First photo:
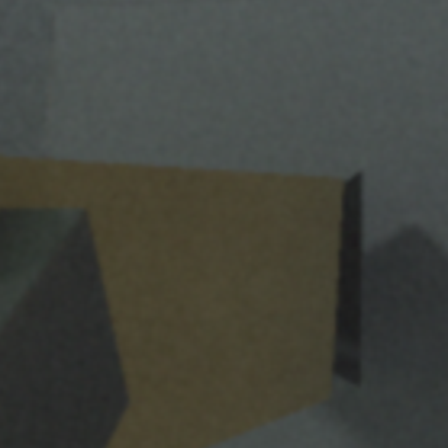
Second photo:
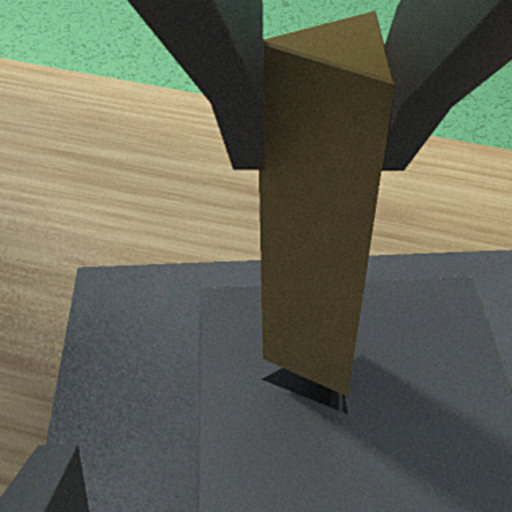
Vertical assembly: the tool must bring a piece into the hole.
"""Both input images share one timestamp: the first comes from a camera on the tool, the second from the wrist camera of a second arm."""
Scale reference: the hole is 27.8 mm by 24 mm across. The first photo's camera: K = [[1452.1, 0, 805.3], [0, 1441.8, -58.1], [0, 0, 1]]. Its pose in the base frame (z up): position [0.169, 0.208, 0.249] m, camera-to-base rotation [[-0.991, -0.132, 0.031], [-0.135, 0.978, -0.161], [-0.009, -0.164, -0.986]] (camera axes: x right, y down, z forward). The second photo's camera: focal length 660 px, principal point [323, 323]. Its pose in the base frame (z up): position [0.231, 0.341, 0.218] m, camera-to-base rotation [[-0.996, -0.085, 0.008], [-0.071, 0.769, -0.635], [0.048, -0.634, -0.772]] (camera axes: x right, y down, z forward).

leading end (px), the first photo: [276, 286]
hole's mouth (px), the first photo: [299, 280]
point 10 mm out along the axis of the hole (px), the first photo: [270, 285]
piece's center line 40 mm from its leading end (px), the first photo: [126, 308]
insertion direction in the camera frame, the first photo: [0.01, 0.16, 0.99]
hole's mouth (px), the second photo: [315, 376]
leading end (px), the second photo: [316, 359]
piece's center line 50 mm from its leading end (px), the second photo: [327, 225]
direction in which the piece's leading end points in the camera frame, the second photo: [-0.06, 0.65, 0.76]
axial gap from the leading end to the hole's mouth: 8.7 mm
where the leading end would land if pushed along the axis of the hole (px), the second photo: [315, 376]
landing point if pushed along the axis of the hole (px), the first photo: [300, 281]

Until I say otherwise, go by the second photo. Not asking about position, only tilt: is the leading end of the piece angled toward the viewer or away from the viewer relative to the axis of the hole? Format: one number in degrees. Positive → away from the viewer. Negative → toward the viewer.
-1

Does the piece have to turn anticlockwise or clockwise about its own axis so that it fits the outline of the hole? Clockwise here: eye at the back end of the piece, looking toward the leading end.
anticlockwise

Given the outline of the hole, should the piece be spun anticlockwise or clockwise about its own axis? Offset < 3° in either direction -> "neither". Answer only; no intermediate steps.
neither

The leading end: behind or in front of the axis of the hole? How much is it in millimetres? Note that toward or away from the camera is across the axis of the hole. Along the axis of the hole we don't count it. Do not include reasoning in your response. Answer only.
in front, 0.1 mm

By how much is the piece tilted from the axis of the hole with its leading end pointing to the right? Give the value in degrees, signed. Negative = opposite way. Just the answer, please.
0

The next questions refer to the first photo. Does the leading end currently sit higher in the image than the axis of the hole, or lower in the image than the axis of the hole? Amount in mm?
lower, 0.2 mm

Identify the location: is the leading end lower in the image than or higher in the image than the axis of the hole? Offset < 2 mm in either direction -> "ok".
ok
